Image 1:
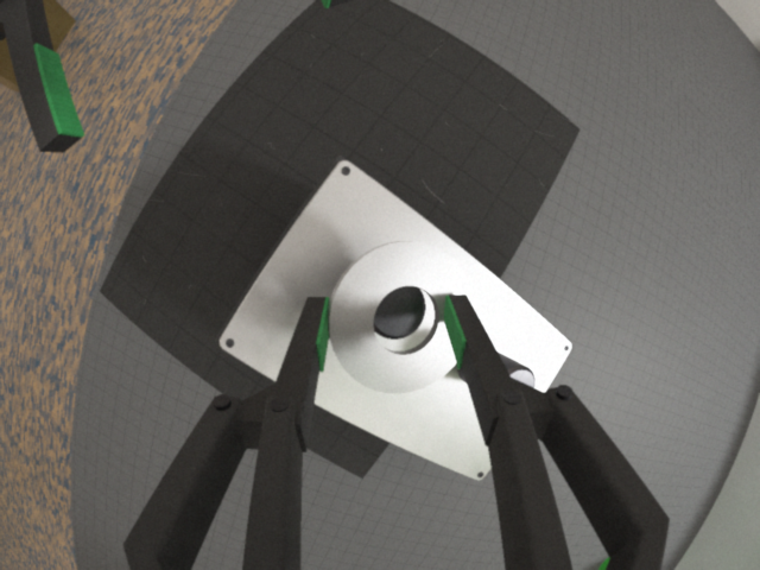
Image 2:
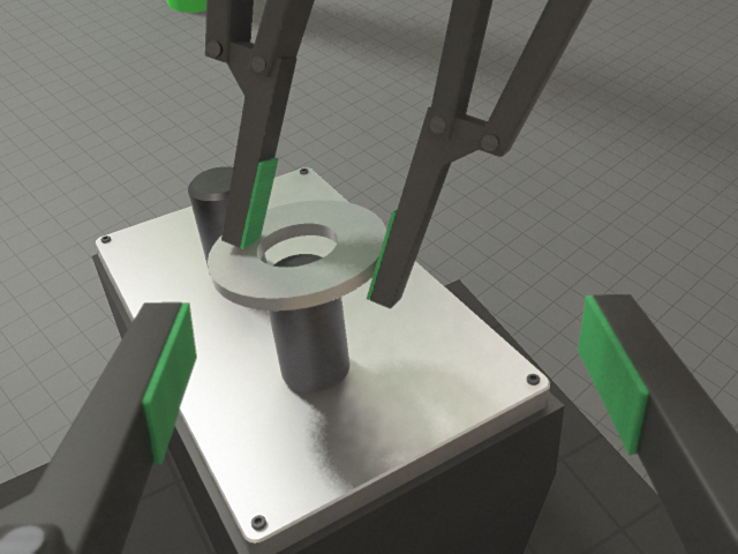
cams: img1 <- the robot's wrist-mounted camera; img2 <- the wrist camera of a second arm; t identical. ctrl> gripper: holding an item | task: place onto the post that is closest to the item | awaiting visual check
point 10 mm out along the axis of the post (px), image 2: (295,247)
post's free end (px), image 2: (299,272)
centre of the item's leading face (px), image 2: (299,256)
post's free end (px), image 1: (397,309)
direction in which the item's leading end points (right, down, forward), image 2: [0.13, 0.82, 0.56]
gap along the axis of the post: 4.5 mm
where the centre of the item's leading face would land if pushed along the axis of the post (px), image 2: (301,267)

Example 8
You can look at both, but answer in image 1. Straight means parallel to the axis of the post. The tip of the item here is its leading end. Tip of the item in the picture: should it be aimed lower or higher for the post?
lower
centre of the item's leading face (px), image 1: (403,318)
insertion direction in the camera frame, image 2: [0.07, 0.79, 0.61]
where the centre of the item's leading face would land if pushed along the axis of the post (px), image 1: (399,315)

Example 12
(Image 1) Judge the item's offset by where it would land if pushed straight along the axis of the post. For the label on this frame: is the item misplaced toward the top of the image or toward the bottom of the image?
Bottom

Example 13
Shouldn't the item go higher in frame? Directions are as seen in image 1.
Yes
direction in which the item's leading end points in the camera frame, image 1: [-0.30, -0.13, 0.94]
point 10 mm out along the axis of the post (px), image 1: (405,314)
